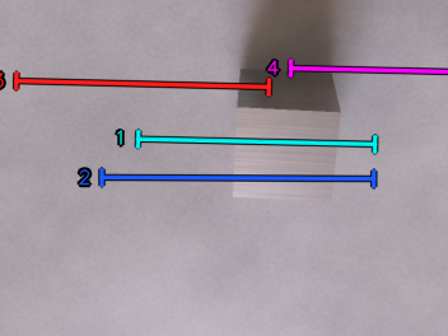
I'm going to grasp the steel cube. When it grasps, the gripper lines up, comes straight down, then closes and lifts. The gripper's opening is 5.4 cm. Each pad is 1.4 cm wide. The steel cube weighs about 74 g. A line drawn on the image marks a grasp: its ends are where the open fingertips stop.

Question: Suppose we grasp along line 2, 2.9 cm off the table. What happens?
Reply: The fingers miss it, and close on air.
